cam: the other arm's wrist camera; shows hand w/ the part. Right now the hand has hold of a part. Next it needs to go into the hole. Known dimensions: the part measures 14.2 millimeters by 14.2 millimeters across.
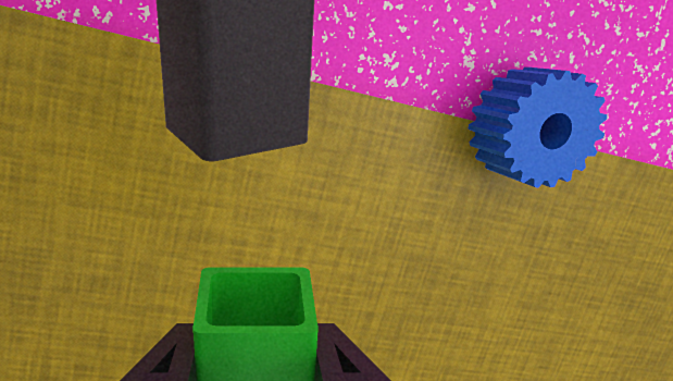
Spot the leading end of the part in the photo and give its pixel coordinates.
(234,133)
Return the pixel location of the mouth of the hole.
(255,297)
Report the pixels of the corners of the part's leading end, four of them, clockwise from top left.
(162,124), (258,108), (311,142), (205,163)
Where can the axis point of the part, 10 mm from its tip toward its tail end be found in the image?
(233,52)
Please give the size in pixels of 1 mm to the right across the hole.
6.4
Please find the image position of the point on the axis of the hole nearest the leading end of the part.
(255,123)
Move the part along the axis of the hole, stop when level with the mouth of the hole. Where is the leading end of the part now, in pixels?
(238,312)
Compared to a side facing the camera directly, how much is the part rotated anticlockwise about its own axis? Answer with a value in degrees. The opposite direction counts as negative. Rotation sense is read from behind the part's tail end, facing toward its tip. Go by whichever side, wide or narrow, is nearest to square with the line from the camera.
25
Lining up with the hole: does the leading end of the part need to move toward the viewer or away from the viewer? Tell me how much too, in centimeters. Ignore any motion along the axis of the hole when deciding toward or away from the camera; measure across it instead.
Away, 0.39 cm
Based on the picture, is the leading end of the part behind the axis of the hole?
No
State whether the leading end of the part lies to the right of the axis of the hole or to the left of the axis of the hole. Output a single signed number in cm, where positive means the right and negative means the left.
-0.27
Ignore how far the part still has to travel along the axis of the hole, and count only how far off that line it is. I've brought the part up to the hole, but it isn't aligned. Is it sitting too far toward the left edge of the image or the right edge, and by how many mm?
The left edge, 2.7 mm
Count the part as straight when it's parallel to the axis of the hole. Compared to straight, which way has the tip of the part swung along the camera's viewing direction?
Away from the camera
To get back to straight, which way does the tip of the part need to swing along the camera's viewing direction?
Toward the camera
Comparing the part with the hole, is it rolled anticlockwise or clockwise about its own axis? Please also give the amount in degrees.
Anticlockwise, 27°
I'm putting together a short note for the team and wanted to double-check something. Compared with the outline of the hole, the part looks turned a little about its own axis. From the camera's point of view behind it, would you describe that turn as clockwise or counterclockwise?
Counterclockwise
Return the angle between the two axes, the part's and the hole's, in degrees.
2°
